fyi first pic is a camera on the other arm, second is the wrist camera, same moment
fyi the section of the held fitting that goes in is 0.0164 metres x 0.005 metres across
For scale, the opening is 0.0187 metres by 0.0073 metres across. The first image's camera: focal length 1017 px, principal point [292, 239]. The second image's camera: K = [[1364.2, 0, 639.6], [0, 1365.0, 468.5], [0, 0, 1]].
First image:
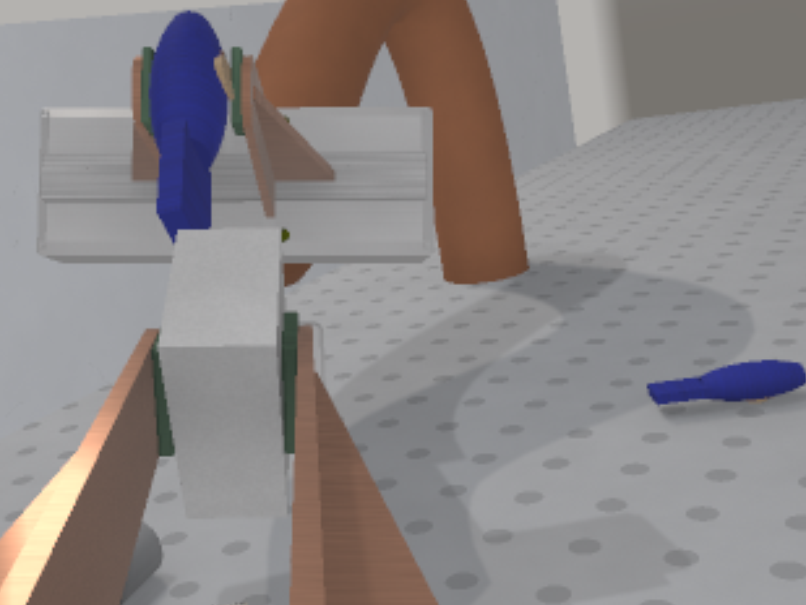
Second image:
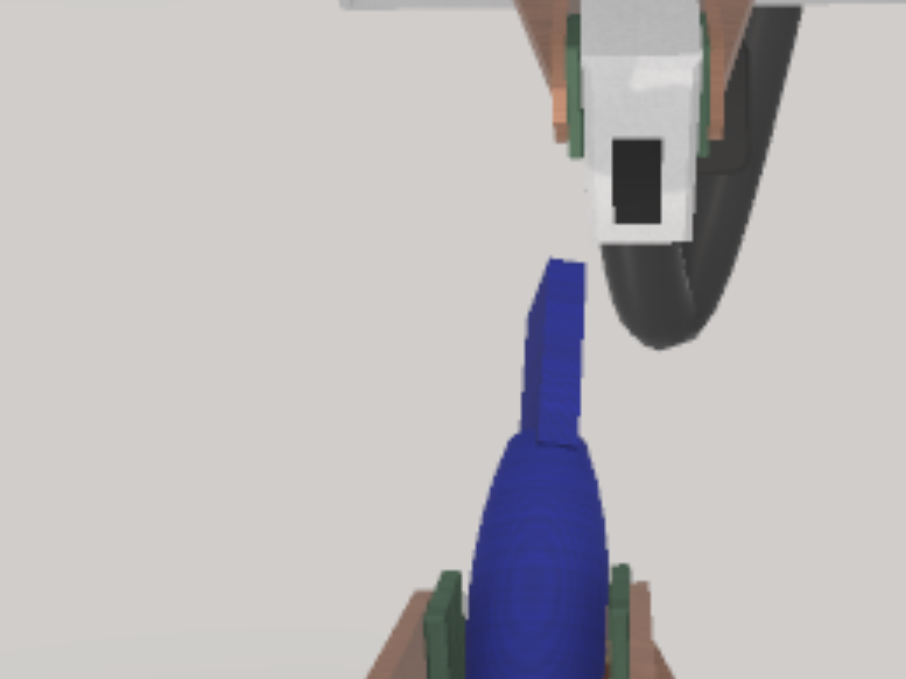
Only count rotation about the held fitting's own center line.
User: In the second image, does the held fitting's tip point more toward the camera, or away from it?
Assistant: away
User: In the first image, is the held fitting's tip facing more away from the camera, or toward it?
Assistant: toward
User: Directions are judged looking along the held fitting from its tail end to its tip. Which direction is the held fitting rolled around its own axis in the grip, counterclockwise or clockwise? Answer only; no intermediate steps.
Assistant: clockwise
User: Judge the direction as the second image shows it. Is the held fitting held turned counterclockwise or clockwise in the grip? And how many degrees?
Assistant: 15.2° clockwise
